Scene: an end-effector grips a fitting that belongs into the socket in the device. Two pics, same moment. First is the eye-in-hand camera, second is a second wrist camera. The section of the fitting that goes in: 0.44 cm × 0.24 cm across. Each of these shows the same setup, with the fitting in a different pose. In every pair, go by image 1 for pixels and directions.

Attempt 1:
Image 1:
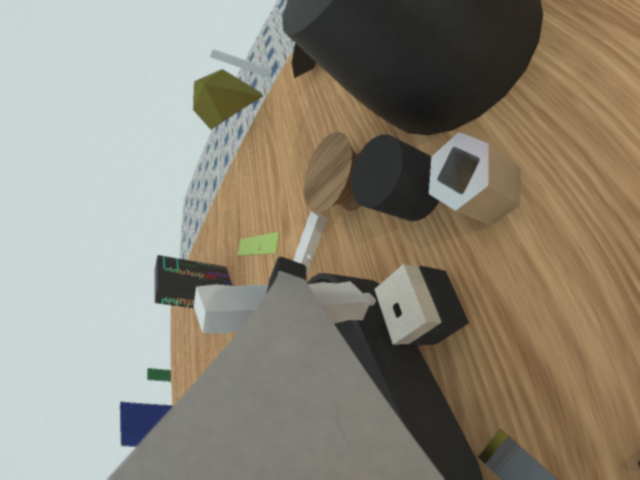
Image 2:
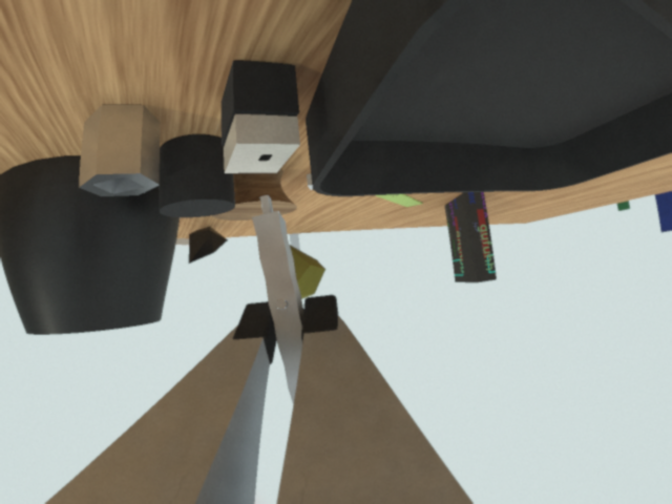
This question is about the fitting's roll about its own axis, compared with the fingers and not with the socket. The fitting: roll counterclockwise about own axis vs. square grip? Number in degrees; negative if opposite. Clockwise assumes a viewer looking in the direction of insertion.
0
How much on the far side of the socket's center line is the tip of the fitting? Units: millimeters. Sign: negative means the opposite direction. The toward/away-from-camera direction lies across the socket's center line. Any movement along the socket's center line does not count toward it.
2.1
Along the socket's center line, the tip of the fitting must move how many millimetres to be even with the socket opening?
10.3 mm

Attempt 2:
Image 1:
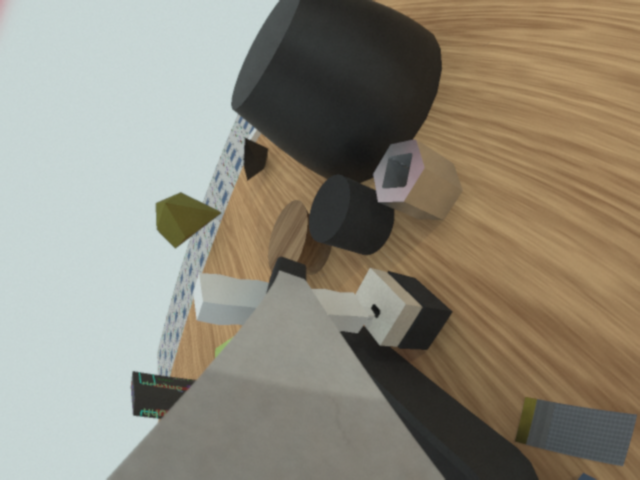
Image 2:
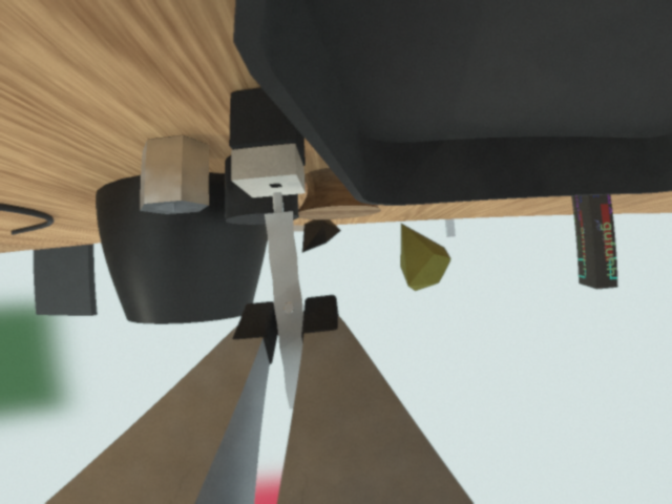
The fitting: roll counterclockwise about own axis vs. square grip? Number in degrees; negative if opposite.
-8
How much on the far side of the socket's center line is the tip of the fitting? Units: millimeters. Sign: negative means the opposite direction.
-0.8
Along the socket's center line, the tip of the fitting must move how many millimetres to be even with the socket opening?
2.6 mm

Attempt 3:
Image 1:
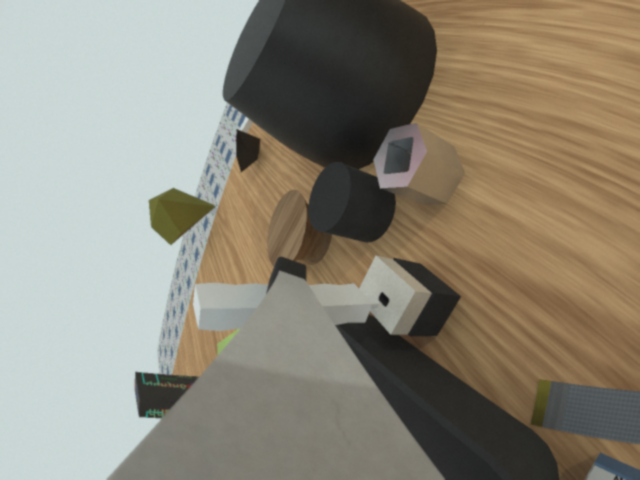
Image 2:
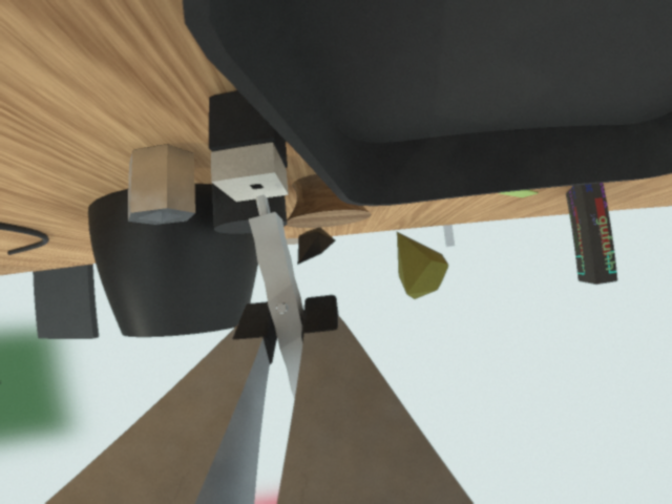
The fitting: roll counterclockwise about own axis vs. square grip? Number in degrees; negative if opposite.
0
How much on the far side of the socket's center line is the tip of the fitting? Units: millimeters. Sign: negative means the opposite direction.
0.5
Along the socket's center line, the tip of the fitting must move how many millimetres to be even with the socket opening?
3.2 mm

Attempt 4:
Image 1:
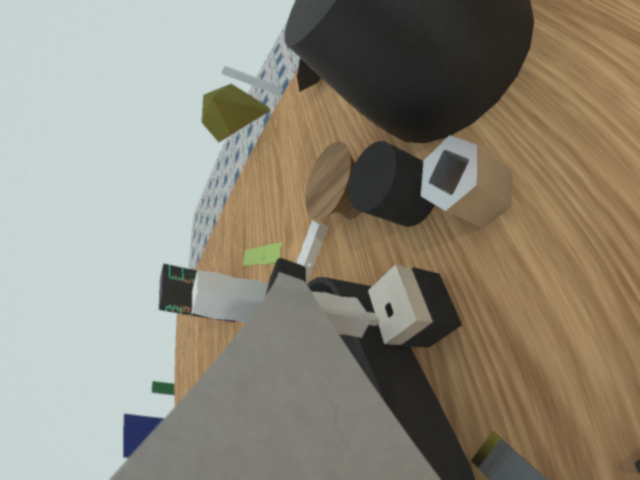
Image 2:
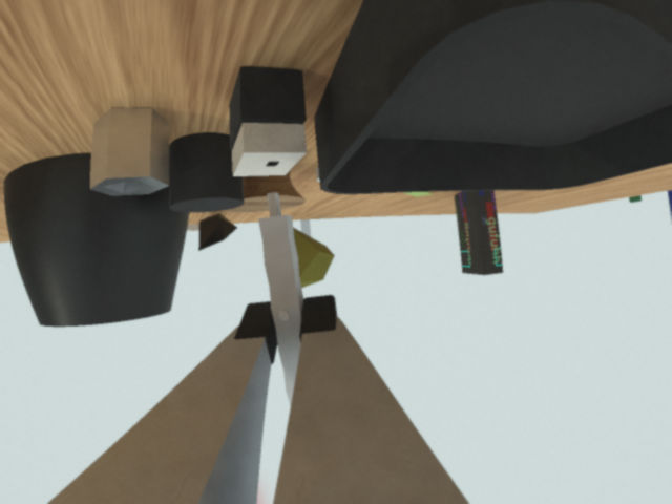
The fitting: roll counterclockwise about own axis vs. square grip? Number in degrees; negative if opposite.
0
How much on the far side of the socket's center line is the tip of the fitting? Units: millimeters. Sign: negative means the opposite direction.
-4.8
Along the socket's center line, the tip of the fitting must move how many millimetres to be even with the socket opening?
9.6 mm
